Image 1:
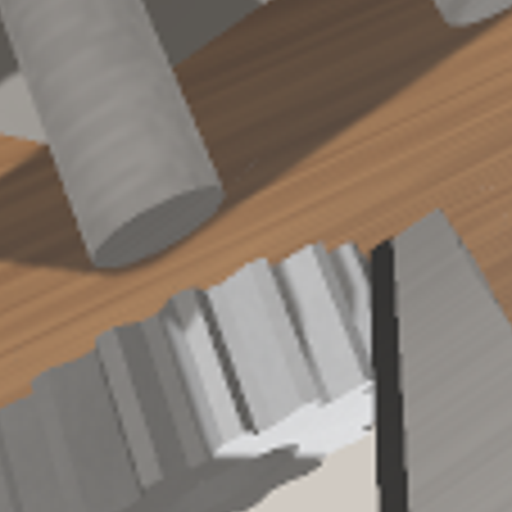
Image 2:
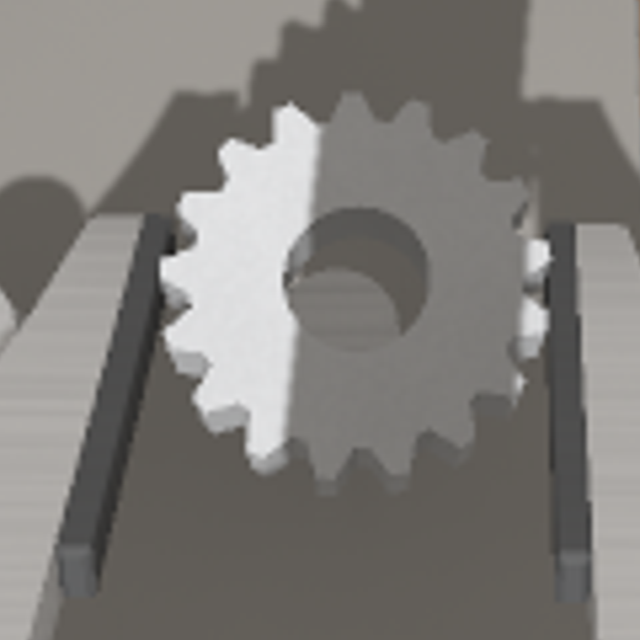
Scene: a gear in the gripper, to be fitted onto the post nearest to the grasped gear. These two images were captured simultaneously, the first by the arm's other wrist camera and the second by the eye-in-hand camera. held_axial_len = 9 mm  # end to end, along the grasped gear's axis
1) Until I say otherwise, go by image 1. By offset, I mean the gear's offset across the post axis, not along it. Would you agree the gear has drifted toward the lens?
No
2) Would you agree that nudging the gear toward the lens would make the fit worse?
No
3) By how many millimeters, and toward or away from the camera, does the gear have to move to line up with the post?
1.2 mm toward the camera.
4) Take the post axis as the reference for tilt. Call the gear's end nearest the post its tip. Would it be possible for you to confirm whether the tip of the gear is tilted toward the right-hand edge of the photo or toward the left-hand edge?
It is tilted toward the right-hand edge.
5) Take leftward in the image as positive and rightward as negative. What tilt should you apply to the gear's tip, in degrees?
2°
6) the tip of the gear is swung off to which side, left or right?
right
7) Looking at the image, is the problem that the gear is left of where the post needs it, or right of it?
It's left of it.
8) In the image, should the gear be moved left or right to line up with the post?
Right
